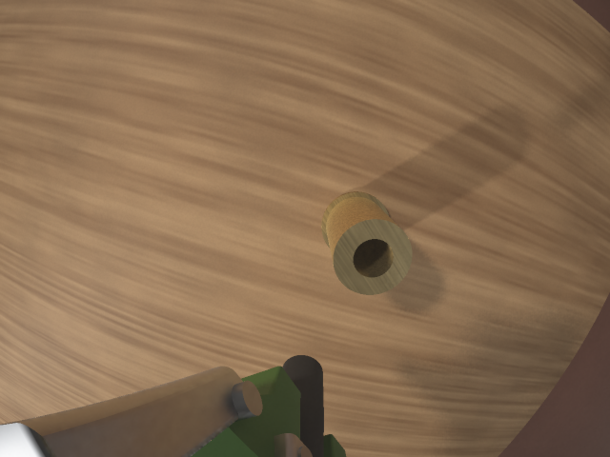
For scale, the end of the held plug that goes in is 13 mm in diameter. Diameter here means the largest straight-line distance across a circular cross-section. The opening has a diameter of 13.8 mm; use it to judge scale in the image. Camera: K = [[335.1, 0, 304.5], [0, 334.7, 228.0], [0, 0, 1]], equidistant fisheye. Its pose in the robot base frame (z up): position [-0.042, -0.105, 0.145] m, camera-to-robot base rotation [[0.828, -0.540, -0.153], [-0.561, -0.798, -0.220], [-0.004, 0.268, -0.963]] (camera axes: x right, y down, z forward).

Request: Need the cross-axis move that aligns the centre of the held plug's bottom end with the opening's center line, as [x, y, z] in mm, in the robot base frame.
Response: [32.0, 5.7, 0.0]
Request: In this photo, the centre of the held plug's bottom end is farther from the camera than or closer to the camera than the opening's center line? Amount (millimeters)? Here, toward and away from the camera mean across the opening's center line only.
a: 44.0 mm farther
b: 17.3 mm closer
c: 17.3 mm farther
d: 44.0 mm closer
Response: c
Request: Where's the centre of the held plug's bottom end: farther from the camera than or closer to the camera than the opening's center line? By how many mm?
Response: Farther, 17.3 mm
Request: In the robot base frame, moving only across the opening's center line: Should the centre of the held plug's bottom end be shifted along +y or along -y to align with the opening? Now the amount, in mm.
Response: +y, 5.7 mm
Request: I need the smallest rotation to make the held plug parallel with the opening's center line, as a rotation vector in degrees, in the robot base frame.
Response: [8, -1, 0]
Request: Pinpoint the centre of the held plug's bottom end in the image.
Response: (302, 372)
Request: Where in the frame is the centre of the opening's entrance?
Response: (373, 258)
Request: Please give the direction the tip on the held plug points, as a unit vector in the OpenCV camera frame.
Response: [0.08, -0.14, 0.99]
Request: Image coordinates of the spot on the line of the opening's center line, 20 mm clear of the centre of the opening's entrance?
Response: (386, 283)
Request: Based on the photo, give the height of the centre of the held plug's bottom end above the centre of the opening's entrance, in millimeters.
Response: 29.8 mm
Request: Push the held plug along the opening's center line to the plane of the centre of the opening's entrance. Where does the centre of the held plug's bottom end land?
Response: (303, 318)
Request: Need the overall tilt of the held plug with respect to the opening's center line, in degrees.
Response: 8 degrees
